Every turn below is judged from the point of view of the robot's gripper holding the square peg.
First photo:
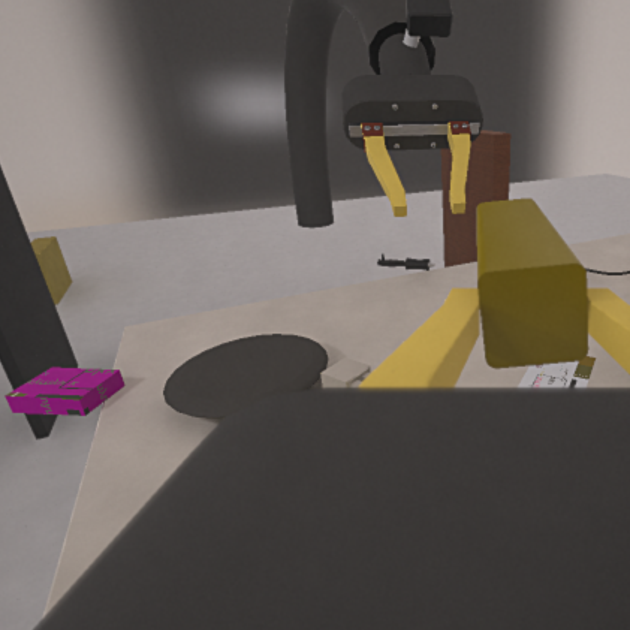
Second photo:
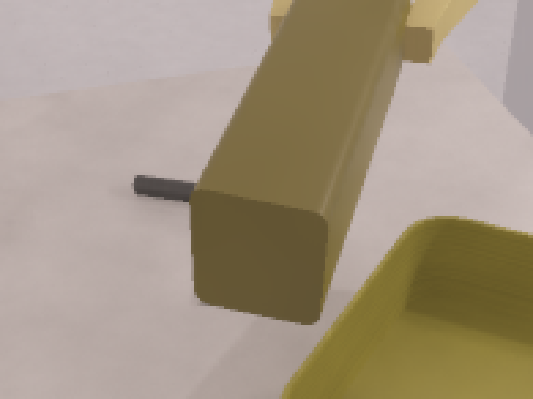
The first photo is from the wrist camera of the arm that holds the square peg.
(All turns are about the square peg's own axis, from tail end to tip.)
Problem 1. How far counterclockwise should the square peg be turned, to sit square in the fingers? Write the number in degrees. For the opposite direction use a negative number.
-6

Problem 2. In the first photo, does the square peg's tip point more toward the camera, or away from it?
Away

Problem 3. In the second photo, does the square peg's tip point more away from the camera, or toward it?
Toward
